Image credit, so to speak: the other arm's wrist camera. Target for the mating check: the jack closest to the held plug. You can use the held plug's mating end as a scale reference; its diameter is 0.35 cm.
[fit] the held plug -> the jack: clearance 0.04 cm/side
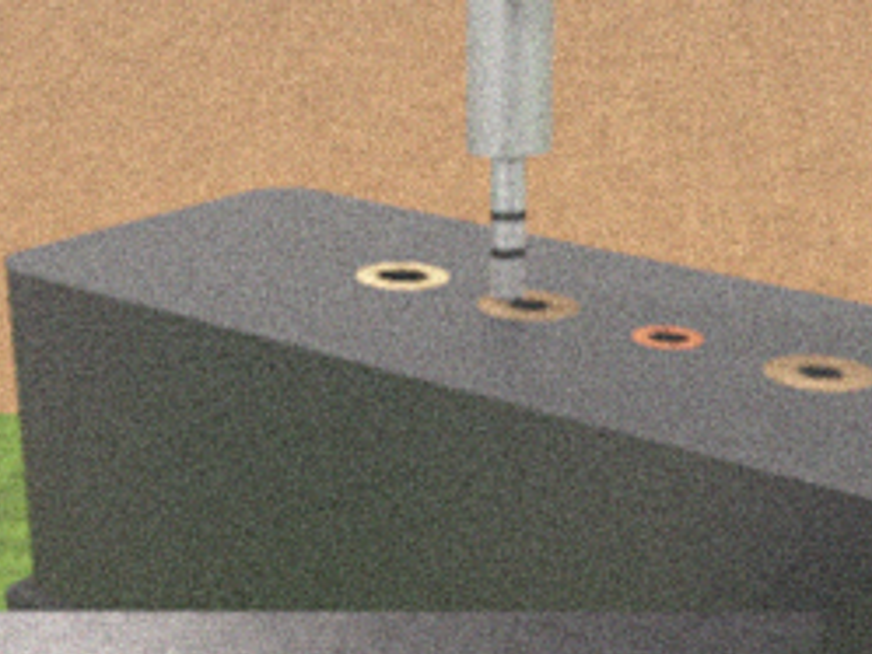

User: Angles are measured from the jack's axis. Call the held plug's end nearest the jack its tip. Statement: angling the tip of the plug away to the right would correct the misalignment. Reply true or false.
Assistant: false
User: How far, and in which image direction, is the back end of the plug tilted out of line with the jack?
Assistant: 3° to the left
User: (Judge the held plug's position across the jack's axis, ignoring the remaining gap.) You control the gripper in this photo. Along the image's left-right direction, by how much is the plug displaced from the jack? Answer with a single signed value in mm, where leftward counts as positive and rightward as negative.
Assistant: +2 mm
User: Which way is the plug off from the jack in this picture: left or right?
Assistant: left
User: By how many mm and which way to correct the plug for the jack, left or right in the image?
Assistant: 2 mm right
